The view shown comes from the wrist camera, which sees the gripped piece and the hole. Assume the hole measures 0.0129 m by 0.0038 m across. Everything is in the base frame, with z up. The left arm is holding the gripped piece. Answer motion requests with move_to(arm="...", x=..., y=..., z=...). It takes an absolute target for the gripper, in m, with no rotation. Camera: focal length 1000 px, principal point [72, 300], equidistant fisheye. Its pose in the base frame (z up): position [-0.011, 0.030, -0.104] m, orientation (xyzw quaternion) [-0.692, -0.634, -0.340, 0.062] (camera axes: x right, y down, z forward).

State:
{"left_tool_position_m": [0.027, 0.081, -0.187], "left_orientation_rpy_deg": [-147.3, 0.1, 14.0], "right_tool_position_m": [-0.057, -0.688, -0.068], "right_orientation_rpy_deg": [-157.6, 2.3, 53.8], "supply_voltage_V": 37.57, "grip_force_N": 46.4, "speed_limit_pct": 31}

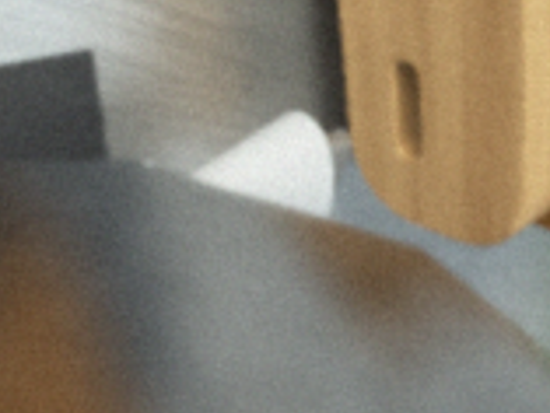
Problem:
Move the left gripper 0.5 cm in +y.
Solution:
move_to(arm="left", x=0.027, y=0.086, z=-0.187)

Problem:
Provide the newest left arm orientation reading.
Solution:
[-147.3, 0.1, 14.0]
